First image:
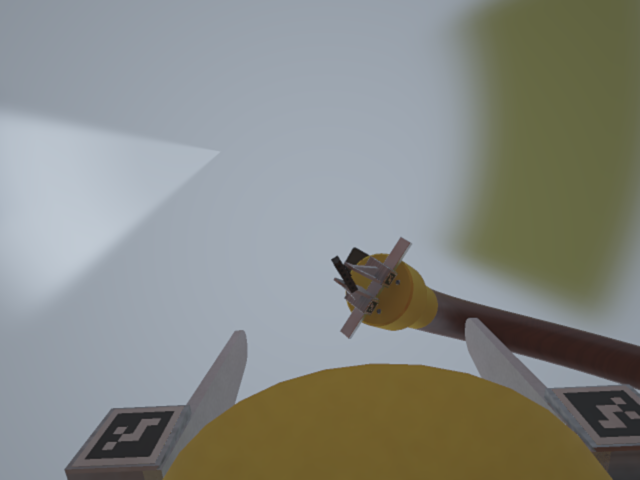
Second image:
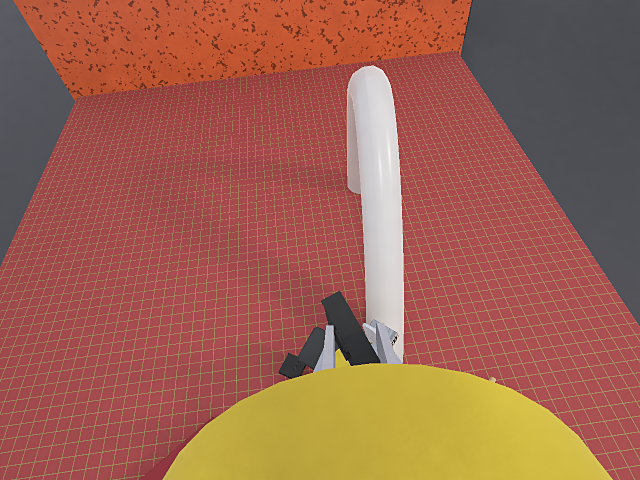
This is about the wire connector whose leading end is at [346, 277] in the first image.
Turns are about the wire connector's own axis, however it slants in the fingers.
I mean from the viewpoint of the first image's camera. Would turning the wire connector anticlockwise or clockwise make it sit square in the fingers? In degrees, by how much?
Anticlockwise, 26°

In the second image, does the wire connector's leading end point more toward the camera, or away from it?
Away

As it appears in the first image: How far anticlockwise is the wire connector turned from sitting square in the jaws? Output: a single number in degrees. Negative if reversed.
-26
